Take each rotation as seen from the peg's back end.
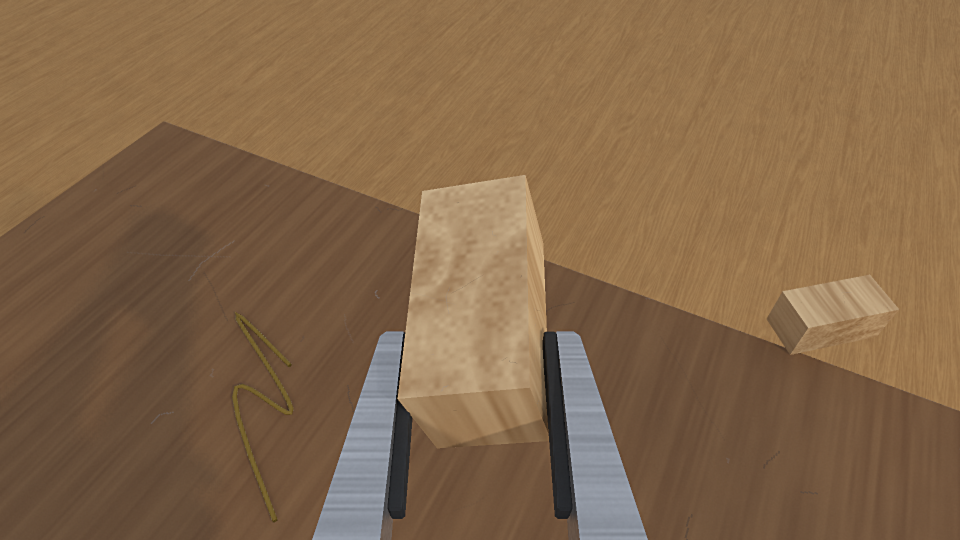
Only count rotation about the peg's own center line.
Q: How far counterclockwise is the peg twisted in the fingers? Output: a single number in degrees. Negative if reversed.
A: +14
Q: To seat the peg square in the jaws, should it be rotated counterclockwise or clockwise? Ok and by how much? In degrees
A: clockwise, 14°
